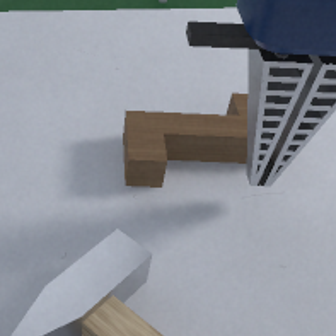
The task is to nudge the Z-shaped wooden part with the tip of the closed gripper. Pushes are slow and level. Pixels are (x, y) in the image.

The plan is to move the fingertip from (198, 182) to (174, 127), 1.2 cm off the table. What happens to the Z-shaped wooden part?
It slides, and turns clockwise by about 20° (seen from above).
